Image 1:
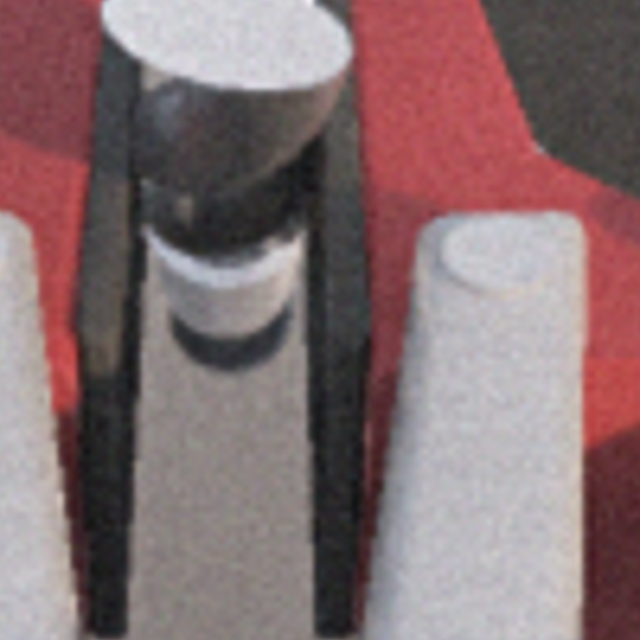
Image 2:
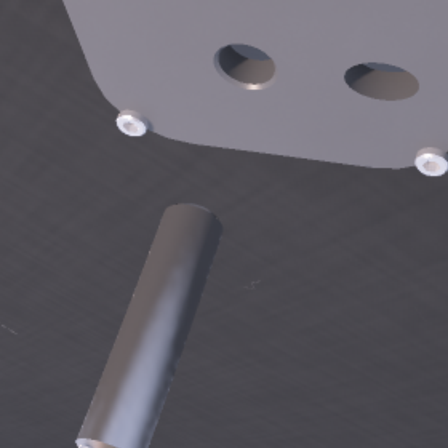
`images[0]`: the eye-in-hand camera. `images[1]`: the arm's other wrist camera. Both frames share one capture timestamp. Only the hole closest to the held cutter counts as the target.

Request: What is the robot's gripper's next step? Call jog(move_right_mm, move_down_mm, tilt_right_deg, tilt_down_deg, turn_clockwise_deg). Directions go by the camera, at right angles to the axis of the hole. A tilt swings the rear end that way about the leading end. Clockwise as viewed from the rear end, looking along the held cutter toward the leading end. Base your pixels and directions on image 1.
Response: jog(0.1, 0.0, 0, 0, 0)
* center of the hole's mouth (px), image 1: (226, 313)
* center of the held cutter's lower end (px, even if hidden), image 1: (226, 276)
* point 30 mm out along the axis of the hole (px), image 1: (227, 280)
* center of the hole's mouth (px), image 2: (245, 67)
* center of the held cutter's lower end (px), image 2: (195, 217)
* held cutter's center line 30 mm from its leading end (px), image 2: (132, 390)
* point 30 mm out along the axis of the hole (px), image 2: (198, 205)
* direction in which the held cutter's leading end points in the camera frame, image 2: [0.37, -0.81, 0.46]
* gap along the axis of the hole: 3.21 cm
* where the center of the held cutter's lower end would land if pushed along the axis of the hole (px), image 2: (246, 67)
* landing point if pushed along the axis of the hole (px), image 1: (225, 313)
